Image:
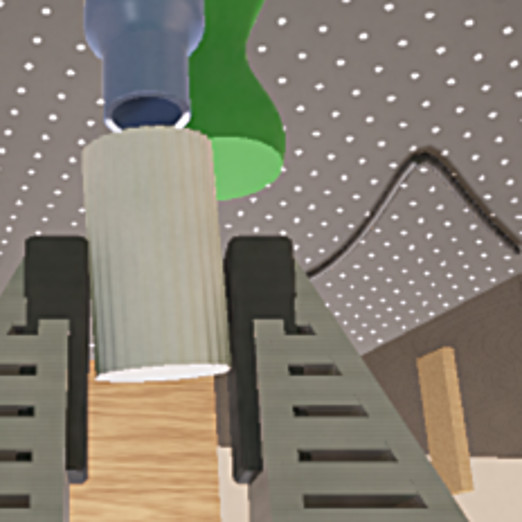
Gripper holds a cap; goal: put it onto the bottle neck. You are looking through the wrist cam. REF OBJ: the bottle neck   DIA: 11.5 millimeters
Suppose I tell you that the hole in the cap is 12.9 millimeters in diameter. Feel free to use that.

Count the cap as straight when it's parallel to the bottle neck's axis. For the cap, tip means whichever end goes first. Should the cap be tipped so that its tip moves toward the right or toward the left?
Its tip should move toward the right.
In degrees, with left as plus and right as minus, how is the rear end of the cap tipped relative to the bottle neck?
-3°
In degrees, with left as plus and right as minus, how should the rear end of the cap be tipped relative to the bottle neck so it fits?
+3°
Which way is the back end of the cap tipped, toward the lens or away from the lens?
Away from the lens
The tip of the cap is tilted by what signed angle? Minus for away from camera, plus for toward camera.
+10°
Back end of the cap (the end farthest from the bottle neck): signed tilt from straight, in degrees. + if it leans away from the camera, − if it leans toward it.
10°
